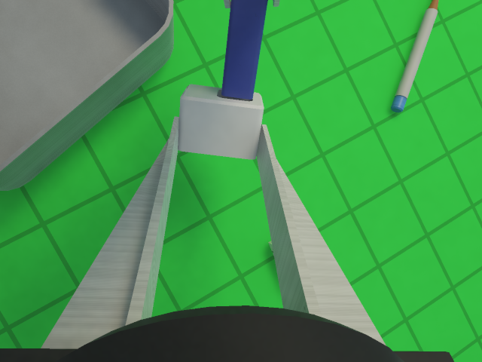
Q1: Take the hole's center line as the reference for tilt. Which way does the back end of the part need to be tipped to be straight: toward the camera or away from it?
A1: The back end needs to be tipped away from the camera.

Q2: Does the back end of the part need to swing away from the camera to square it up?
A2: Yes

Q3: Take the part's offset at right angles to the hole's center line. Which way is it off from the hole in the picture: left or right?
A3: Right

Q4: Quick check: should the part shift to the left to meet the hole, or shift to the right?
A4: It should shift to the left.

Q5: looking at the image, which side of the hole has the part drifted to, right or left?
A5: right
